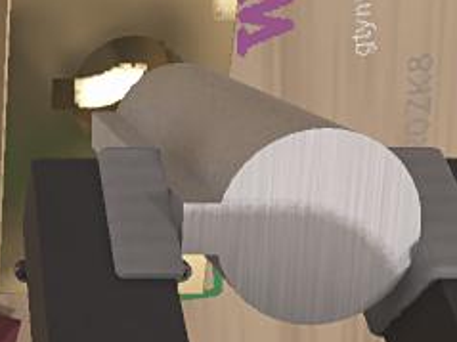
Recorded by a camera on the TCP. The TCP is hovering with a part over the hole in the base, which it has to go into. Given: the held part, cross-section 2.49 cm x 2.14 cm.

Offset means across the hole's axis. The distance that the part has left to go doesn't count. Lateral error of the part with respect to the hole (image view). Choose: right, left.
Right

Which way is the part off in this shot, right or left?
It's off to the right.

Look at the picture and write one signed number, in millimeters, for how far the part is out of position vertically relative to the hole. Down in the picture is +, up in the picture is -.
+1 mm

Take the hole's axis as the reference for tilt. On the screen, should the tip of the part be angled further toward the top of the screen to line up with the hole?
Yes
